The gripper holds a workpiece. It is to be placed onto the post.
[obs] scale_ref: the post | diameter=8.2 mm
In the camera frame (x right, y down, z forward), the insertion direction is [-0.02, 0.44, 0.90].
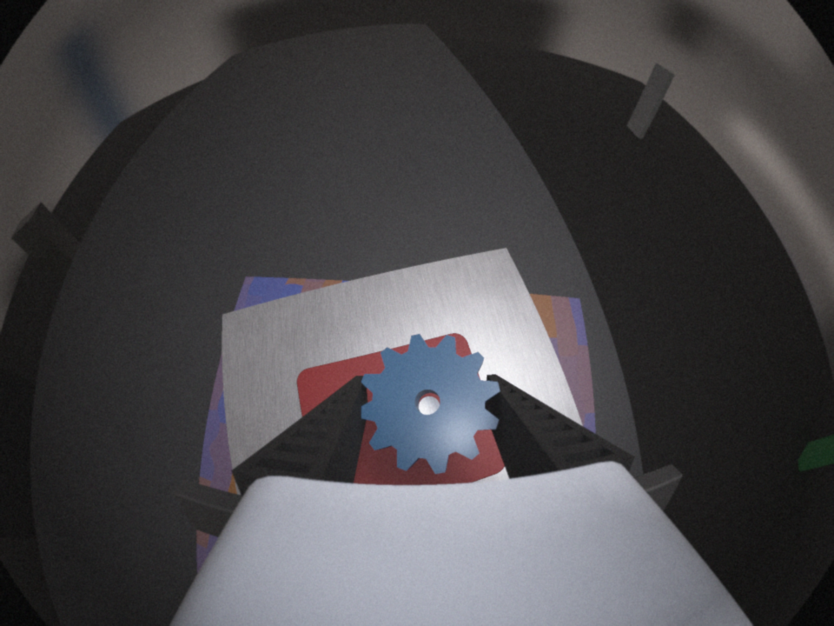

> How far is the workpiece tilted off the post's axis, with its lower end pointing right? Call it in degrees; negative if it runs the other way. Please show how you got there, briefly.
Lower end at (430,404)
10 mm back along its center line: (427,401)
If it were straight, that would be at (431,400)
The difference has a component of 4.5 px left
At about 2.88 px/mm, that's 4.5 / 2.88 = 1.6 mm
Its top leans asin(1.6 / 10) = 9° that way, so its lower end points right
Answer: 9
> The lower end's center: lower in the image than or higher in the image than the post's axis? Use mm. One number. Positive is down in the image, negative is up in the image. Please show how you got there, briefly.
Lower end at (430,404), post at (429,406)
Gap along the axis ≈ 5.3 mm
Pushed straight on, it lands at (429,406)
Its miss has a component of 0.0 px down in the image
Scale that way ≈ 2.46 px/mm
Offset = 0.0 / 2.46 = 0.0 mm
Answer: 0.0
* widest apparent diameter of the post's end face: 21 px
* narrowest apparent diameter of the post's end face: 20 px
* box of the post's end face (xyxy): [419, 396, 439, 416]
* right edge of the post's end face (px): (439,406)
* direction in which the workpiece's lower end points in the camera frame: [0.14, 0.39, 0.91]
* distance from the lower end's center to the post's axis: 0.0 mm
